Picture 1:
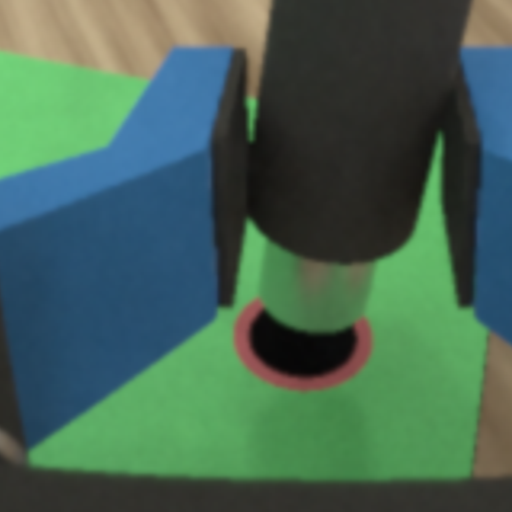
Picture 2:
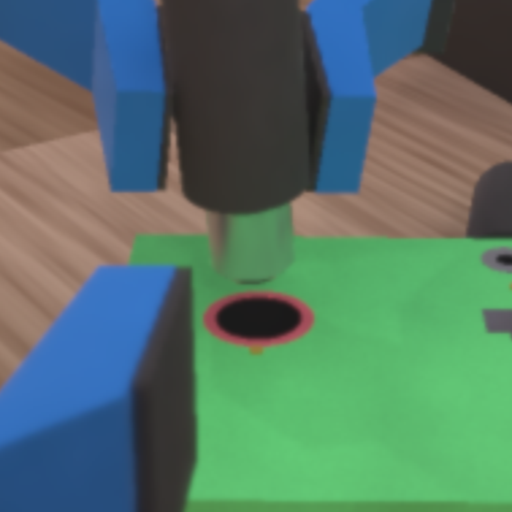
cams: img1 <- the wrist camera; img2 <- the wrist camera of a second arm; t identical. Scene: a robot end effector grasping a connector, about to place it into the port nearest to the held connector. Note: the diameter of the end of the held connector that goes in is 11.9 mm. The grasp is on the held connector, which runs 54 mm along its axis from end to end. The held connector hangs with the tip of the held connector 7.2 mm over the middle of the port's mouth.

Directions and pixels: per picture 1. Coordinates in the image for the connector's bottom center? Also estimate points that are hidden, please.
x=311, y=303
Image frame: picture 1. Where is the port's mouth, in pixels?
x=303, y=336
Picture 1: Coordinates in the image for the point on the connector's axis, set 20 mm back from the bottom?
x=340, y=158
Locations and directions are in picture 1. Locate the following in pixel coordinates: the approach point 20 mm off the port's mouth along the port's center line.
x=311, y=210
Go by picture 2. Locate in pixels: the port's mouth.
x=258, y=318
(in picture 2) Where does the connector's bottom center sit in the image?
x=253, y=268
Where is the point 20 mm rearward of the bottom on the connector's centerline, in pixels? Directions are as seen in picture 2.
x=242, y=142
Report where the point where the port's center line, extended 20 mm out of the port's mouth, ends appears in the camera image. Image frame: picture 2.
x=260, y=189
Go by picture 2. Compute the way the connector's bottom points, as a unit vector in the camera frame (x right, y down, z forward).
[0.04, 0.90, 0.43]
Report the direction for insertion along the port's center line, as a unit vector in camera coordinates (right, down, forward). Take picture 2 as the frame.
[-0.04, 0.94, 0.35]
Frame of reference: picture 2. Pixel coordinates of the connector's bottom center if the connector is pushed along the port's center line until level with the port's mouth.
x=253, y=313
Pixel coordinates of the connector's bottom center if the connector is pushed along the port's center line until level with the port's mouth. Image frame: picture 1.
x=307, y=346
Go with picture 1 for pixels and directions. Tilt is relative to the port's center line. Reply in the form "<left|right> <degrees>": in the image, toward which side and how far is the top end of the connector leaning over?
right 5
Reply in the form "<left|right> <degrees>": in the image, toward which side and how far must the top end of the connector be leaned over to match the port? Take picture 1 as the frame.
left 5
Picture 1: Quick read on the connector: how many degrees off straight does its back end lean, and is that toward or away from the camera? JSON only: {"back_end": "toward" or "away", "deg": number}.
{"back_end": "away", "deg": 4}
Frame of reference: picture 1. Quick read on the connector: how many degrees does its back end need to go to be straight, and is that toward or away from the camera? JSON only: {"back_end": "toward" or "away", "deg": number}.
{"back_end": "toward", "deg": 4}
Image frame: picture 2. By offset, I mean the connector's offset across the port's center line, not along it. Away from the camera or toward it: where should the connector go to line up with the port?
Toward it
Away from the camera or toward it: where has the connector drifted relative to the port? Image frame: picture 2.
Away from it
